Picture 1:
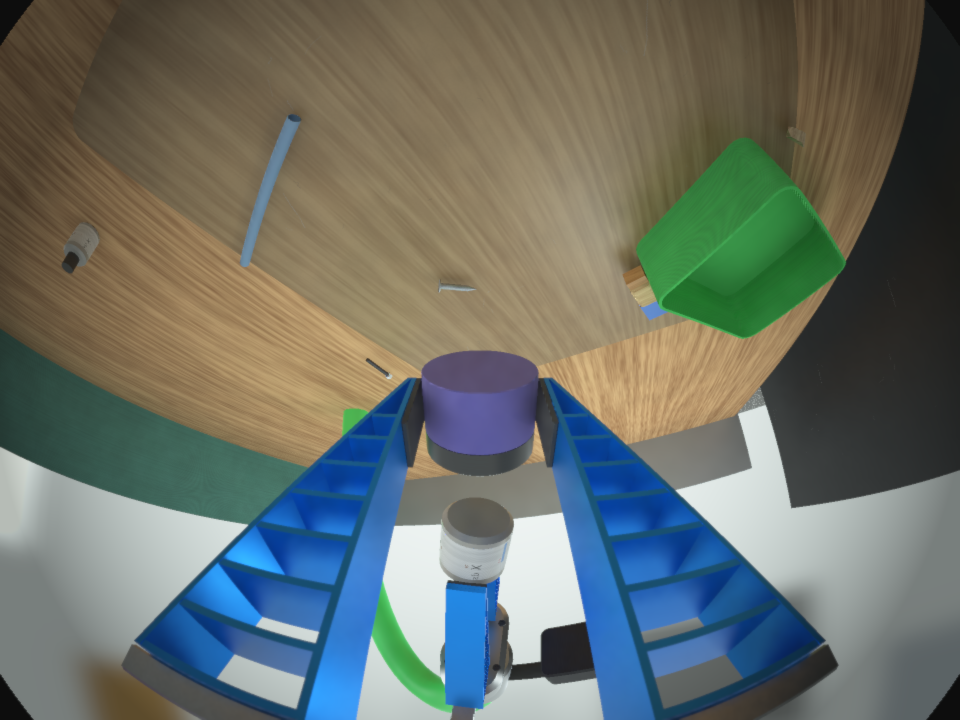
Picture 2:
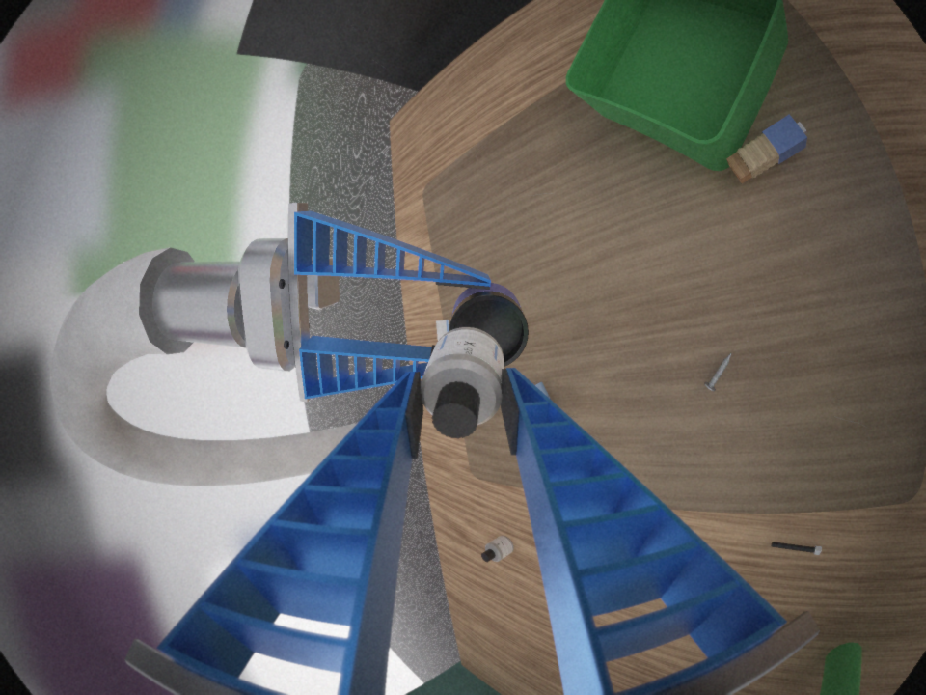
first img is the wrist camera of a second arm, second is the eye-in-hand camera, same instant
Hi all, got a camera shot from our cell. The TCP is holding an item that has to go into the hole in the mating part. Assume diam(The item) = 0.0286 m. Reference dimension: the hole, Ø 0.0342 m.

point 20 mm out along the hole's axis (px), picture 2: (490, 350)
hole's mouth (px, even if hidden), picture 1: (480, 444)
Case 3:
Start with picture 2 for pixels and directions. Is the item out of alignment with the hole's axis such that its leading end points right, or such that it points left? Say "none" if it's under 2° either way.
right
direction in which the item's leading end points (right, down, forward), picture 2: [0.12, -0.47, 0.88]
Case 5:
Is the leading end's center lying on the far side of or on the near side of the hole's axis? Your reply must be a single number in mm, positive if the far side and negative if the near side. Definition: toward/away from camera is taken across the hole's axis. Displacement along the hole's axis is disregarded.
-1
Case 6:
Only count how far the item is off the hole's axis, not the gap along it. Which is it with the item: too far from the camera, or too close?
Too close to the camera, 1 mm.
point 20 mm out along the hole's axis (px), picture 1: (480, 485)
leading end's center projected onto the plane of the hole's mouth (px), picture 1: (478, 458)
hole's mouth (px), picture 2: (488, 334)
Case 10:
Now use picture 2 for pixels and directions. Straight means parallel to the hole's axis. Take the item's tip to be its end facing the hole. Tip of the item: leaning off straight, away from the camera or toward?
Toward
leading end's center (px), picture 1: (478, 516)
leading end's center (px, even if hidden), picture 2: (468, 357)
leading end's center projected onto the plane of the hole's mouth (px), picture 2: (470, 333)
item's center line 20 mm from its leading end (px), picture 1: (473, 550)
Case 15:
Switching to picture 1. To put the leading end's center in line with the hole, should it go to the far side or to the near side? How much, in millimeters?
9 mm to the far side
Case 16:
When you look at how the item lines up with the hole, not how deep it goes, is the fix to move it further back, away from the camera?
Yes
